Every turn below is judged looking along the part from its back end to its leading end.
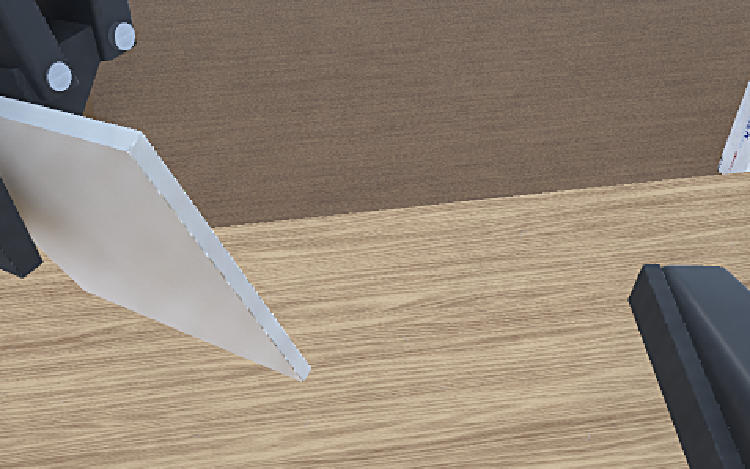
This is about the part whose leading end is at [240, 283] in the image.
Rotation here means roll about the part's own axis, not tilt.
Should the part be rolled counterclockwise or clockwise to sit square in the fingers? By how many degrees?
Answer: 18 degrees counterclockwise

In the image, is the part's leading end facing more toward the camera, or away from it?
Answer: Toward
